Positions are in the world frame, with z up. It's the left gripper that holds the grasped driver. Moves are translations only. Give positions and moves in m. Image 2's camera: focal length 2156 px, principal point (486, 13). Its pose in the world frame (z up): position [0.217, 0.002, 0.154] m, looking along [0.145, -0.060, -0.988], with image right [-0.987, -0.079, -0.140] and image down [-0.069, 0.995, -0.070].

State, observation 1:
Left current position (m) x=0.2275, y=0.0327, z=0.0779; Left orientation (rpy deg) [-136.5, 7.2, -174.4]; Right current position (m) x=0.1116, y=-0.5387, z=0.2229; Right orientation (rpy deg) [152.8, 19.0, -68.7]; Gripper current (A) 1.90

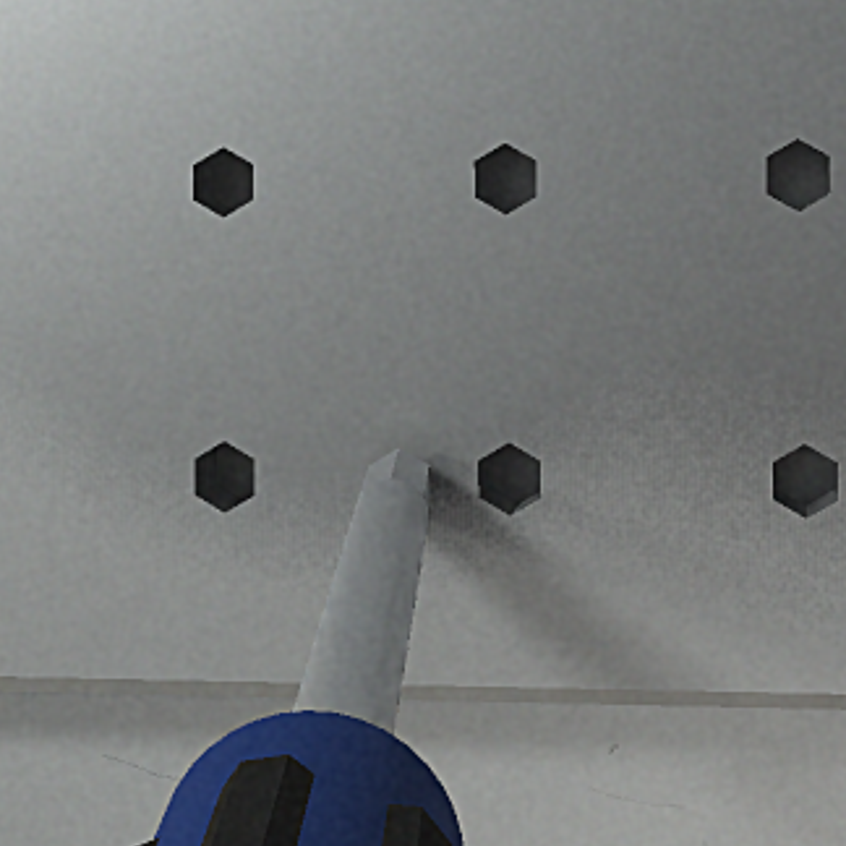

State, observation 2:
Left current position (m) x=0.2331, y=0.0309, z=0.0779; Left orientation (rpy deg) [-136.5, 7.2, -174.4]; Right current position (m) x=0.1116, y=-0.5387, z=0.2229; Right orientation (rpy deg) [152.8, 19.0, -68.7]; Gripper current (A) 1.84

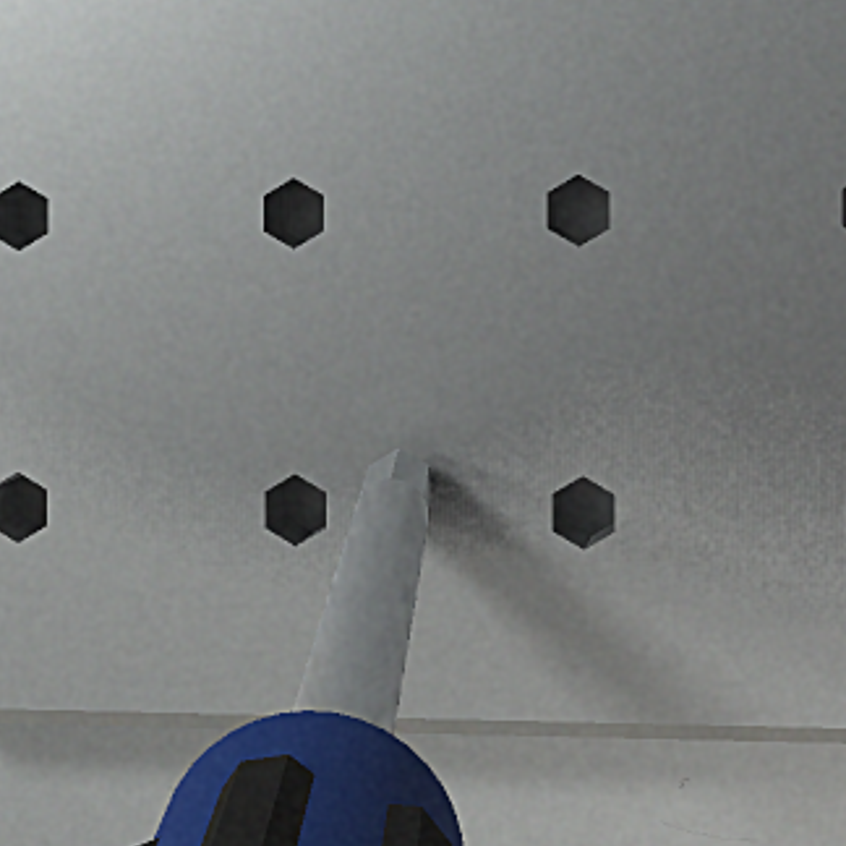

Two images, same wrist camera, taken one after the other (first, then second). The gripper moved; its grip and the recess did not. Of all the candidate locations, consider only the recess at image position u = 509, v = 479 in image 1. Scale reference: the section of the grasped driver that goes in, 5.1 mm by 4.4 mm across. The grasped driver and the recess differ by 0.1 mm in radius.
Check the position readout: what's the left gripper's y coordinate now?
0.0309 m
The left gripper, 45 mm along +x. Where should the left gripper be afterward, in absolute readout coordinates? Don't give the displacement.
x=0.2781, y=0.0309, z=0.0779
